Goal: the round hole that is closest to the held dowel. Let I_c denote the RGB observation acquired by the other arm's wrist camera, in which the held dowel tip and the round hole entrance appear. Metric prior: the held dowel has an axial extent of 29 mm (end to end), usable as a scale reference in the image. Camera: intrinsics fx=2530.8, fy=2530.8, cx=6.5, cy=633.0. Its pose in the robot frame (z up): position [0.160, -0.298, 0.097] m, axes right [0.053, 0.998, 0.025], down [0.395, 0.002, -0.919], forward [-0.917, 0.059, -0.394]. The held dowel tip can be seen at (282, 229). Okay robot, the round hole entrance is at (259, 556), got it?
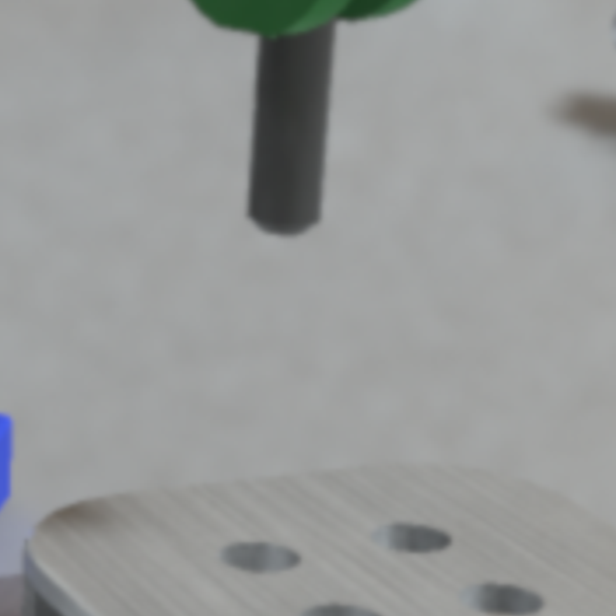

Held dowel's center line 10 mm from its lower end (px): (291, 106)
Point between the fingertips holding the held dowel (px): (303, 22)
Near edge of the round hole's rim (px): (258, 572)
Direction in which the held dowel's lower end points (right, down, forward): [-0.03, 0.92, 0.40]
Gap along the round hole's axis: 28.6 mm
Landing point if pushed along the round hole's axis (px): (260, 556)
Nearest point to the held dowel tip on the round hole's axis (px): (281, 229)
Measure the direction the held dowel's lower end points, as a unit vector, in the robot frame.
[0.00, 0.00, -1.00]
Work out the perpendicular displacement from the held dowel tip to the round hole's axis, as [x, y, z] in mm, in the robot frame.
[0.1, -0.1, 0.0]
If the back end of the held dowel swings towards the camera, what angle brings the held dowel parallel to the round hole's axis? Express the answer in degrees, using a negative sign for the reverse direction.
0
